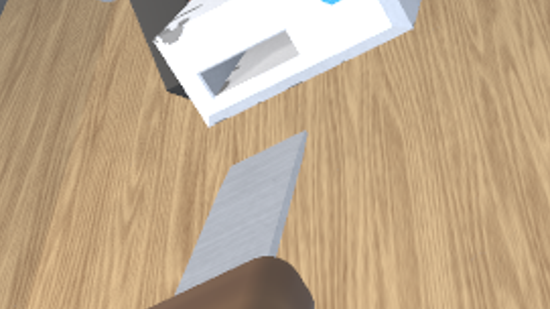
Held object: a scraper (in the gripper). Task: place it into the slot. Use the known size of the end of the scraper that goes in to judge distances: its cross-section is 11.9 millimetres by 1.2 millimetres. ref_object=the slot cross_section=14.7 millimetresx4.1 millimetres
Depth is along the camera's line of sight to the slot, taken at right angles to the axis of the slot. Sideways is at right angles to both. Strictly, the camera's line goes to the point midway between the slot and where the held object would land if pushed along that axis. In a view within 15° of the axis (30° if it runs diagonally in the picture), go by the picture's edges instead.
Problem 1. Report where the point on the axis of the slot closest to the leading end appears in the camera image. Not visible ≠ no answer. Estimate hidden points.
(231, 93)
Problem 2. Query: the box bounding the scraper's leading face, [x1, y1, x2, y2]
[231, 129, 307, 169]
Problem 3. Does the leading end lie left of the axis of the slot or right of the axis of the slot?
right
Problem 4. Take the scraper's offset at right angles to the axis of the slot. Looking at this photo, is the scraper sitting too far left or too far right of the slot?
It's sitting too far right.
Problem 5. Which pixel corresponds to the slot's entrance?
(249, 65)
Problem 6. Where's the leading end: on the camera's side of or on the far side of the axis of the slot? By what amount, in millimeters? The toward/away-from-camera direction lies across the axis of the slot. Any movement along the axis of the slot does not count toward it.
far side, 4.7 mm
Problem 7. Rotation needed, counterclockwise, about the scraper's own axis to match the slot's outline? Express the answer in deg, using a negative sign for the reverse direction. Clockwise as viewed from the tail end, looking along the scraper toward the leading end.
0
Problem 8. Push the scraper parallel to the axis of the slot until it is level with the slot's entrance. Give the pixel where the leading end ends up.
(284, 119)
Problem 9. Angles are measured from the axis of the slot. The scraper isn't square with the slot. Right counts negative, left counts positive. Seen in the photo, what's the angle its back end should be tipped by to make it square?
3°
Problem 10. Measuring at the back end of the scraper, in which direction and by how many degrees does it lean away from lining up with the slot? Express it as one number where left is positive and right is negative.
-3°
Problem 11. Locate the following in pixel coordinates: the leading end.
(269, 150)
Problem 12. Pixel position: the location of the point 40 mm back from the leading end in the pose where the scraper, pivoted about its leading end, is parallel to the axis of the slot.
(191, 305)
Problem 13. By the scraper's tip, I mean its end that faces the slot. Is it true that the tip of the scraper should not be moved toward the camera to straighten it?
No
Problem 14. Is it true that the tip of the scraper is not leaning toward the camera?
Yes
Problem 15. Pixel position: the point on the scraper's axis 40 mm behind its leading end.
(218, 295)
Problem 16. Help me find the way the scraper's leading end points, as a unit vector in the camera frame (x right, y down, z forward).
[0.00, -0.40, 0.91]
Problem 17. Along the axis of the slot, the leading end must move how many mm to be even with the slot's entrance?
11.2 mm
